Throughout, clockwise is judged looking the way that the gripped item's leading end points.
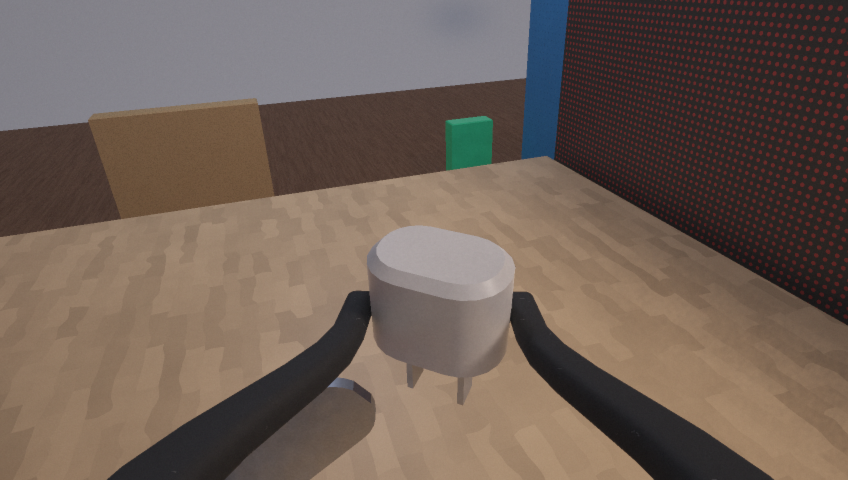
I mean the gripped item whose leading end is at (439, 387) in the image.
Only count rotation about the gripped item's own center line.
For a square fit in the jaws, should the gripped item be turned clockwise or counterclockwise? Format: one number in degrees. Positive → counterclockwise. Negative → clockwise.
22
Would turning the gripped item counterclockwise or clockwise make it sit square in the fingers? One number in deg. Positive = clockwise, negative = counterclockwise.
-22
